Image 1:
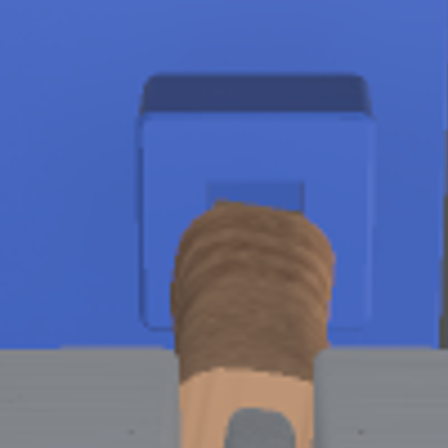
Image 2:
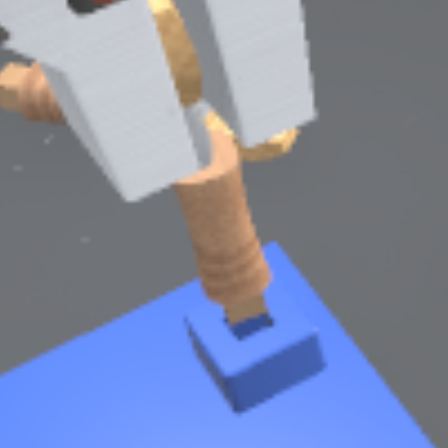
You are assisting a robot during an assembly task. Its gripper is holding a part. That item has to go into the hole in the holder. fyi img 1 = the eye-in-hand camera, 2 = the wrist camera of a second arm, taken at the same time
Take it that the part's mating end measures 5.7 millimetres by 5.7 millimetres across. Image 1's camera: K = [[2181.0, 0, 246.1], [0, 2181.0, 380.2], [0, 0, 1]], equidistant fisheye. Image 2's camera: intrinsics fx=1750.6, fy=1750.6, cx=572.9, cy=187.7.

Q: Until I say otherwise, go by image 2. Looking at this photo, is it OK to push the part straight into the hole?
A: No. Turn the part 9.5° counterclockwise, as seen from its tail end. Then push it straight in.

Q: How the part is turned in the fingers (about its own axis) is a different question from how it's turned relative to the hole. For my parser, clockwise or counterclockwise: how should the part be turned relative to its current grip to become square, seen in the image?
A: counterclockwise

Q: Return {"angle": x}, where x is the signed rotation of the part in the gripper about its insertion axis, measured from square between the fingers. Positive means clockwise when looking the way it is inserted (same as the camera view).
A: {"angle": 9.5}
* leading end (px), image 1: (252, 245)
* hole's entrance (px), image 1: (255, 225)
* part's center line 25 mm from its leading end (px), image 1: (250, 419)
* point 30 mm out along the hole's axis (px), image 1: (250, 431)
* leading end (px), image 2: (243, 305)
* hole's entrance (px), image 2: (249, 321)
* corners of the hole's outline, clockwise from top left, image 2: (221, 318), (258, 299), (277, 324), (239, 343)
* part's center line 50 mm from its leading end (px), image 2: (164, 36)
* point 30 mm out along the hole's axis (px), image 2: (205, 173)
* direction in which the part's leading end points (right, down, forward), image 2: [0.06, 0.71, 0.70]
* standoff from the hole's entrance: 3.5 mm
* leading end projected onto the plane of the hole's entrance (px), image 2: (248, 321)
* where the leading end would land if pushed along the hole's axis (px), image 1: (253, 226)
